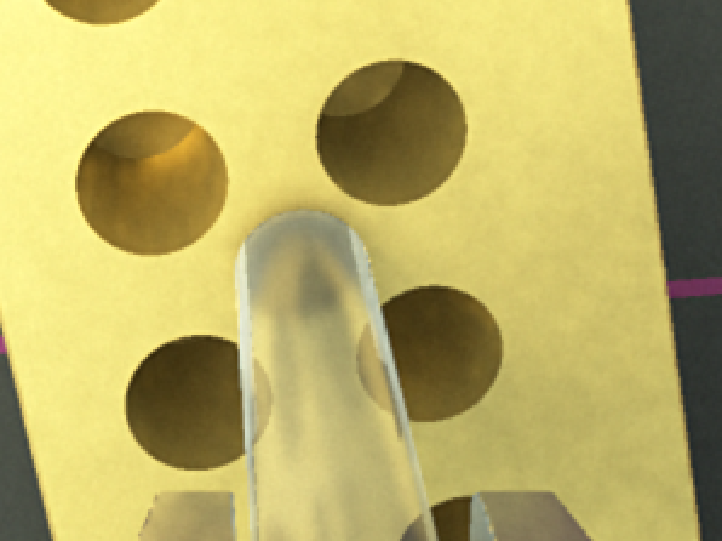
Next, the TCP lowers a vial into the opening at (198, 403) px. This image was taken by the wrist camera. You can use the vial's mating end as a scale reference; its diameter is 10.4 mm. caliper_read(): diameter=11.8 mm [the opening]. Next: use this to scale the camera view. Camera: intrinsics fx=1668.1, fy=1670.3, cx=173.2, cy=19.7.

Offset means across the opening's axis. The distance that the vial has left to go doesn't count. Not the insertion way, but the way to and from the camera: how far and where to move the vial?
9.2 mm farther from the camera

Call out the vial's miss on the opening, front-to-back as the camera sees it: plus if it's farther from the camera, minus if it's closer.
-9.2 mm

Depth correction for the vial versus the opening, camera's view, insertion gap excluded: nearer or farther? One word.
farther

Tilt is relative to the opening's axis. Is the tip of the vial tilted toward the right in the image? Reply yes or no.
yes

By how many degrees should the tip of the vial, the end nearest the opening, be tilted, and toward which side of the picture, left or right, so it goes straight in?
5° to the left

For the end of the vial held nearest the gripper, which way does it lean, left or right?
left

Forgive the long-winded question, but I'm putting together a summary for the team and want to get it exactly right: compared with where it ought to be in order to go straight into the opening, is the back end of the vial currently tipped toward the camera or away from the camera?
Away

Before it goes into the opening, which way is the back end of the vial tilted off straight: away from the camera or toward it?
The back end is tilted 2° away from the camera.

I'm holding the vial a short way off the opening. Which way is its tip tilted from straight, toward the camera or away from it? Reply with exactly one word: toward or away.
toward

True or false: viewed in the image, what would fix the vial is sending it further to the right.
False
